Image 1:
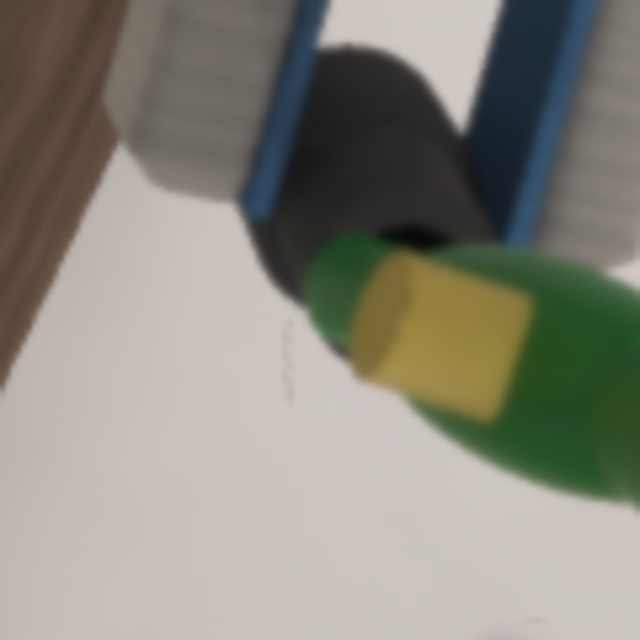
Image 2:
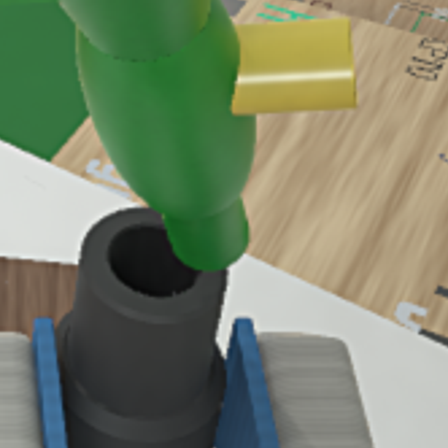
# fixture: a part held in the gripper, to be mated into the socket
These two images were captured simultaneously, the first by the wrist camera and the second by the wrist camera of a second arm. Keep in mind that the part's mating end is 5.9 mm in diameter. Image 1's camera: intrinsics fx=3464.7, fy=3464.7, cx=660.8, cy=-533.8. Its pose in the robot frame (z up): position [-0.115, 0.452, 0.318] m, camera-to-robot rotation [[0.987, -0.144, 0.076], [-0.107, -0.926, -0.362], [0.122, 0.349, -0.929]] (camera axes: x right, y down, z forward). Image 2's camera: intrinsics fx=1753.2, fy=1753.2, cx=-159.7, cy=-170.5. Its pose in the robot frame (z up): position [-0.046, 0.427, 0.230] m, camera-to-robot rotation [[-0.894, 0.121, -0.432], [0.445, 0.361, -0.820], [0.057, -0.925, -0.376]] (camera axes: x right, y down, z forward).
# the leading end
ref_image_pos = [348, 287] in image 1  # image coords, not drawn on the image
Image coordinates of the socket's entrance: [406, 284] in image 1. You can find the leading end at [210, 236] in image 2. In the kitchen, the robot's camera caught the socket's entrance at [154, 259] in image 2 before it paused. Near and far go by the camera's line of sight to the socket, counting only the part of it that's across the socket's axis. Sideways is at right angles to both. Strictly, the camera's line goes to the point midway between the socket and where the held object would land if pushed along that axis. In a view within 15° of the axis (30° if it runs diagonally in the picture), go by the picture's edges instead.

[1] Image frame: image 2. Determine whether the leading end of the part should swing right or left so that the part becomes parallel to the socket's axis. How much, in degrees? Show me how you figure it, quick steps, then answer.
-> Leading end at [210, 236]
20 mm back along its center line: [169, 96]
If it were straight, that would be at [248, 39]
The difference has a component of 67.1 px left
At about 15.38 px/mm, that's 67.1 / 15.38 = 4.4 mm
Its tail end leans asin(4.4 / 20) = 13° that way, so its leading end points right
Answer: left, 13°
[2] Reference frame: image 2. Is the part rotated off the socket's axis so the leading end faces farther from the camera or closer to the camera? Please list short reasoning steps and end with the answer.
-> Leading end at [210, 236]
20 mm back along its center line: [169, 96]
If it were straight, that would be at [248, 39]
The difference has a component of 57.1 px closer to the camera
At about 10.3 px/mm, that's 57.1 / 10.3 = 5.5 mm
Its tail end leans asin(5.5 / 20) = 16° that way, so its leading end points farther from the camera
Answer: farther
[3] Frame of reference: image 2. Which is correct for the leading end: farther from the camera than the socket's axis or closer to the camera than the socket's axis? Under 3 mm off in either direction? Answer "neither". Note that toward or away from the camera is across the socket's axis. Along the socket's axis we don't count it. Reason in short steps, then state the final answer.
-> Image 2: leading end at [210, 236], socket at [154, 259]
Image 1: leading end at [348, 287], socket at [406, 284]
Let g be the gap along the axis, d the offset away from image 2's camera, and s the offset to the right in image 2
s ≈ 3.7 mm
In image 2 it looks 2.5 mm out along the axis: 0.65 g + 0.76 d - 0.02 s = 2.5
In image 1 it looks -2.9 mm across the axis (right is positive): -0.86 d - 0.51 s = -2.9
Solving: g = 2.6 mm, d = 1.2 mm
Answer: neither
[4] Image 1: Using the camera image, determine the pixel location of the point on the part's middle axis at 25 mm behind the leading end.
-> [597, 388]
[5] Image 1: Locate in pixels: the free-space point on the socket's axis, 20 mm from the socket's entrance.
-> [478, 424]
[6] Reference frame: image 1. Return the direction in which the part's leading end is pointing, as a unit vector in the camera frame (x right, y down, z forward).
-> [-0.56, 0.00, 0.83]
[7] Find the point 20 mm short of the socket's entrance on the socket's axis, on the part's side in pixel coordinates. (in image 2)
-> [186, 67]
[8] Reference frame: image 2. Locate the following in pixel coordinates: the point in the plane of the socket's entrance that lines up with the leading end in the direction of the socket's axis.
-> [205, 259]
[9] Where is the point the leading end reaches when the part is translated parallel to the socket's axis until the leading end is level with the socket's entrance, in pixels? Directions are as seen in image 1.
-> [340, 271]
